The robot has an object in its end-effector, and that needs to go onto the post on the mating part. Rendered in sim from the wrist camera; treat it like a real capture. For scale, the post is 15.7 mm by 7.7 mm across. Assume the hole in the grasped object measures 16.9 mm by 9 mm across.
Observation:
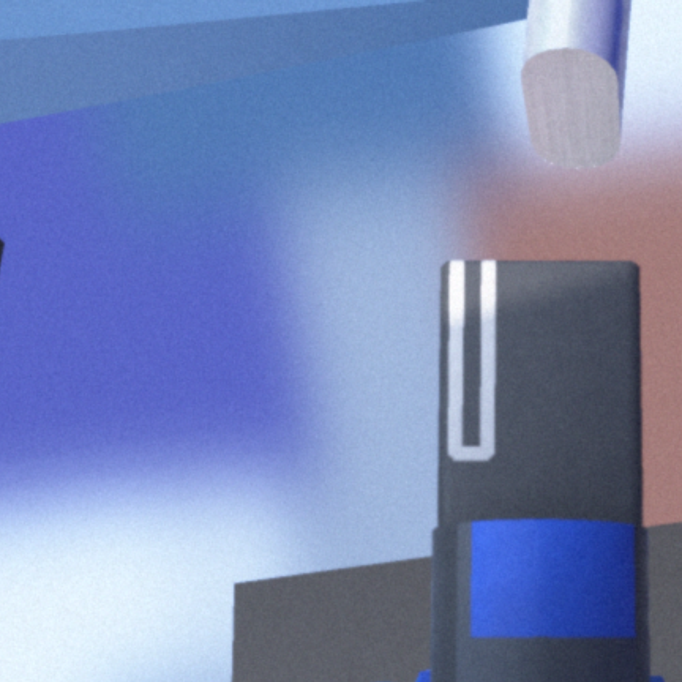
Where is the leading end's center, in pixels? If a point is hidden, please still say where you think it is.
[540, 306]

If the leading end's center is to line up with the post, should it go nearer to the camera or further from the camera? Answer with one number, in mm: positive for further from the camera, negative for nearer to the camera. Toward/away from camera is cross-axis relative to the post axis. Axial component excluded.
1.3

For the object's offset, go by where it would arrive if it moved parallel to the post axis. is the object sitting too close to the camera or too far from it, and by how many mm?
too close to the camera, 1.3 mm

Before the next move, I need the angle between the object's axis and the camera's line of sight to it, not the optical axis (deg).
73 degrees

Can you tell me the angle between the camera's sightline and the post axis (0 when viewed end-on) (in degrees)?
53 degrees

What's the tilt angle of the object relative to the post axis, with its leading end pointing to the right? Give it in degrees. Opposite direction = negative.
-6

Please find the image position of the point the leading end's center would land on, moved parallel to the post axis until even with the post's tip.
[561, 101]

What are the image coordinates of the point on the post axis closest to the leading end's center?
[552, 315]

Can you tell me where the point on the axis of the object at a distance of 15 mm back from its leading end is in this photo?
[540, 502]

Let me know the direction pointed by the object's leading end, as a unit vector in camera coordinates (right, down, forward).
[0.00, -0.99, 0.15]

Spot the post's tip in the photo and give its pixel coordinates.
[572, 112]

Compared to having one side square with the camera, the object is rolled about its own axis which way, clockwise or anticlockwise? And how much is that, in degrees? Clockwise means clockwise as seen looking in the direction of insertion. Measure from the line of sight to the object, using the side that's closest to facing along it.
0 degrees

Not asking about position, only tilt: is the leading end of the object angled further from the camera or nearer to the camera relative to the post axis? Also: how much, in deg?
nearer, 10 degrees

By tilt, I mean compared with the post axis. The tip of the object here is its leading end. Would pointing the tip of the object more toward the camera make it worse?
Yes

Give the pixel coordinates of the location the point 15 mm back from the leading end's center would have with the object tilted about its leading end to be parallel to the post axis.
[521, 493]

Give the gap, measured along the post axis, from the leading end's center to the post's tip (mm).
18.6 mm

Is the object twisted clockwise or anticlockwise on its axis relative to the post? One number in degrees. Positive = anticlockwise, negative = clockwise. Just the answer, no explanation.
-6

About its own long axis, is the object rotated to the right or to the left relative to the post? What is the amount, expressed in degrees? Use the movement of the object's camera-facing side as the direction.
right, 6 degrees
